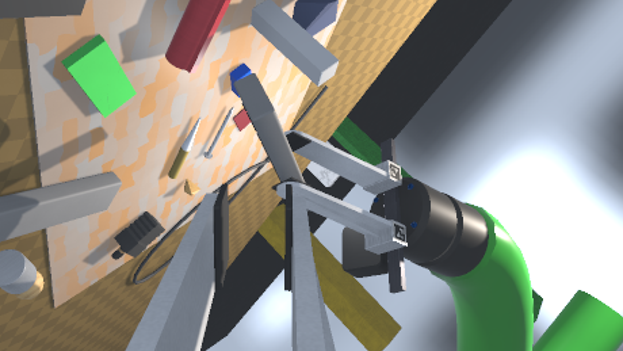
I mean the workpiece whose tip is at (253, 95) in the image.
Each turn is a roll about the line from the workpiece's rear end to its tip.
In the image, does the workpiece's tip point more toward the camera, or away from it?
Toward

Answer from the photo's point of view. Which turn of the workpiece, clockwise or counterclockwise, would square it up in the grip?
Clockwise
